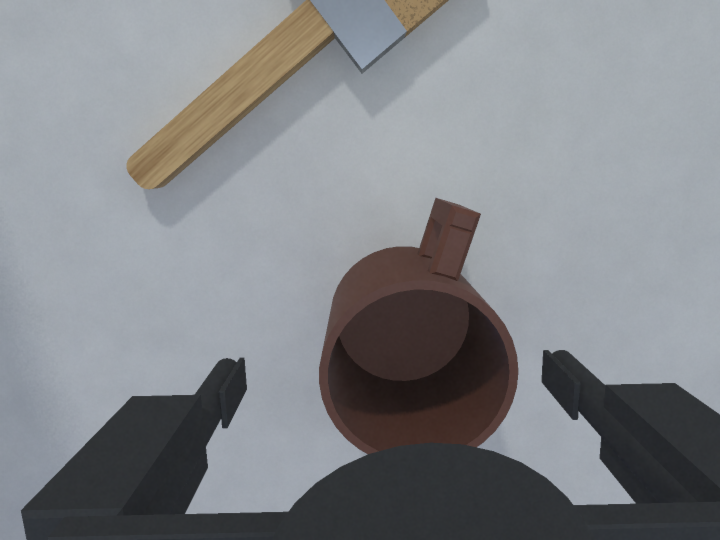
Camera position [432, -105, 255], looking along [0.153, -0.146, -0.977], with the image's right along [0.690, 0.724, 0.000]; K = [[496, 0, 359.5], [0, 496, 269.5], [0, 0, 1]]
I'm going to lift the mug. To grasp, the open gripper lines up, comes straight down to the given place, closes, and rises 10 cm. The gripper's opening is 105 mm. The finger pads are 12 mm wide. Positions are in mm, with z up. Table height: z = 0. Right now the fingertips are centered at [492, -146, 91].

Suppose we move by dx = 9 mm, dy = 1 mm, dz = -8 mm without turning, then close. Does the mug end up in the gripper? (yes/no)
no

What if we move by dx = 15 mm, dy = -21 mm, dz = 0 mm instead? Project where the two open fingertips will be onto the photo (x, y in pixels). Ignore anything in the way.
[236, 437] and [523, 430]

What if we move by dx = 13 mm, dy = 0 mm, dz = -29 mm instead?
[284, 365] and [536, 359]

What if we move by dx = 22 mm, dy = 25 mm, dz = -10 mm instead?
[340, 358] and [621, 351]

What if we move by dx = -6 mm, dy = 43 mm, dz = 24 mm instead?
[314, 299] and [672, 290]

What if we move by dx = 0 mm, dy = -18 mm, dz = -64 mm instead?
[250, 342] and [466, 336]

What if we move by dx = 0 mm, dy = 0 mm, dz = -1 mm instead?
[246, 371] and [540, 364]

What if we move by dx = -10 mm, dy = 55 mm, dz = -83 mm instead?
[344, 221] and [554, 215]

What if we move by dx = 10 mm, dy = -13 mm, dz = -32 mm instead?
[260, 377] and [506, 371]
